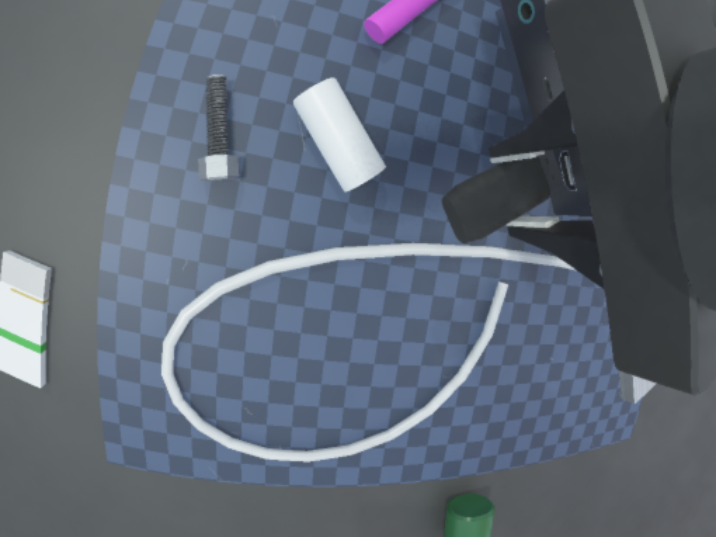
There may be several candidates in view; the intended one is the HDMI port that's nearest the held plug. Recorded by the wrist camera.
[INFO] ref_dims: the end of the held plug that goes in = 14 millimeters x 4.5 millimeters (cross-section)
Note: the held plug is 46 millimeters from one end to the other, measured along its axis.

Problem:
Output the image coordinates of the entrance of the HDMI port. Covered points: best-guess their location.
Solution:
(567, 171)
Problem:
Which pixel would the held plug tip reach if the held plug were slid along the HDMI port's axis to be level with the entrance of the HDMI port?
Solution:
(564, 161)
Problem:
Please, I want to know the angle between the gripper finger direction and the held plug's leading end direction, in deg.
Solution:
93
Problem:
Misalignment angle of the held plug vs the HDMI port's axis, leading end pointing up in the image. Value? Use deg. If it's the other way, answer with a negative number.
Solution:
+9
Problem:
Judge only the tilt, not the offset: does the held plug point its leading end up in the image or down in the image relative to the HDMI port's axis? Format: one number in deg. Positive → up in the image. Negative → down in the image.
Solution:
+9
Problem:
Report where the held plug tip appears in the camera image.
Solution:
(554, 165)
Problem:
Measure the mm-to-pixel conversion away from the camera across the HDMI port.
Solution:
1.7
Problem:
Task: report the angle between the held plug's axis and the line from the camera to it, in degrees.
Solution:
51
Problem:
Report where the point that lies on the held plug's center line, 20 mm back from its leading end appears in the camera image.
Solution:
(514, 187)
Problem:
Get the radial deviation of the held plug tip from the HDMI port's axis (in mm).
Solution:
3.7
